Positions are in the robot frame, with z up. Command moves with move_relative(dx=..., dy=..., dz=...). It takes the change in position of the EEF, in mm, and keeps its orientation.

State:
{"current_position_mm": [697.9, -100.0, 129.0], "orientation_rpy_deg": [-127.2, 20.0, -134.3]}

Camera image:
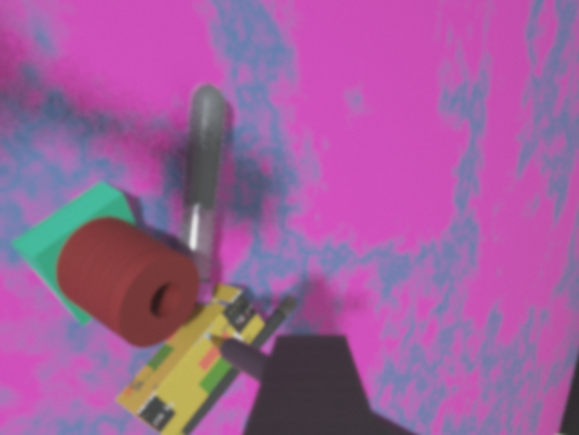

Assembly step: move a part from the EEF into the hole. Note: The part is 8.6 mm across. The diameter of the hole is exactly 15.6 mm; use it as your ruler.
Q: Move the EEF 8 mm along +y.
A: move_relative(dx=0.0, dy=8.0, dz=0.0)
